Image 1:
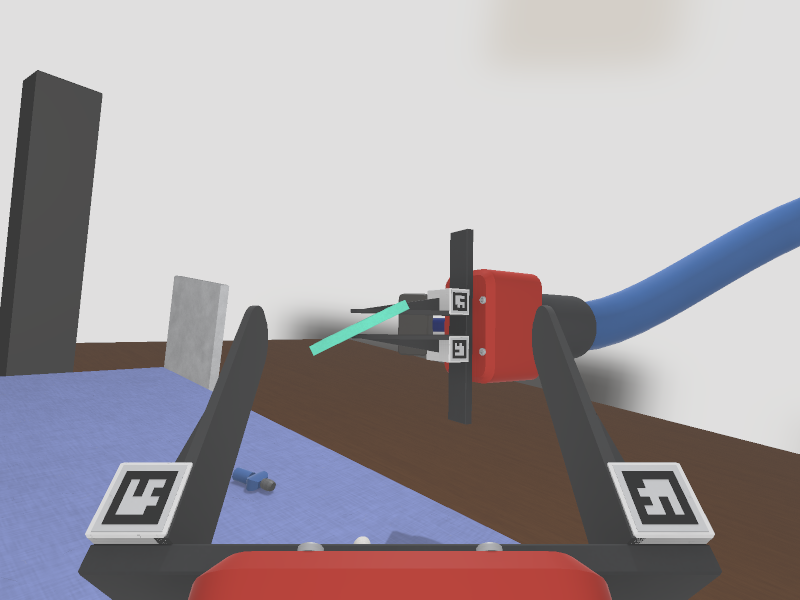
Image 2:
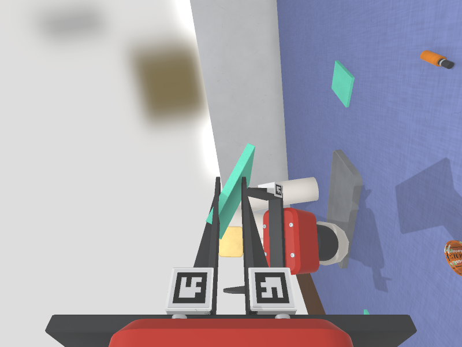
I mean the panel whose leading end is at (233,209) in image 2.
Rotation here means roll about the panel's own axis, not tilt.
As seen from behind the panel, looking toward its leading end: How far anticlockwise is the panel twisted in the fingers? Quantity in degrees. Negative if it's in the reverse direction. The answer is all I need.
-27
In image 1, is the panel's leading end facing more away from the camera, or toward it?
toward
